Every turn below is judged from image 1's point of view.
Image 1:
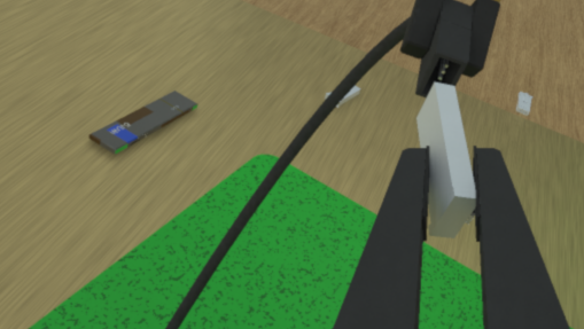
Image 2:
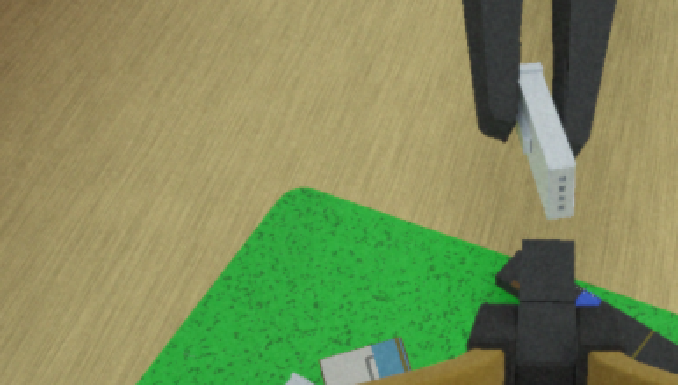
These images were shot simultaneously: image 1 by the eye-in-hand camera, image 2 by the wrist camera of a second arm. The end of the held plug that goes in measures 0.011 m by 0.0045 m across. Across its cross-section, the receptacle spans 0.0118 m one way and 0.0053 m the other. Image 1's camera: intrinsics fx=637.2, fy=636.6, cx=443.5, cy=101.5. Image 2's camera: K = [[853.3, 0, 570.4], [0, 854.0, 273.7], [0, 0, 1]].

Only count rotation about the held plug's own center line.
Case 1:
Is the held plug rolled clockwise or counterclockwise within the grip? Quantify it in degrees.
Clockwise, 22 degrees
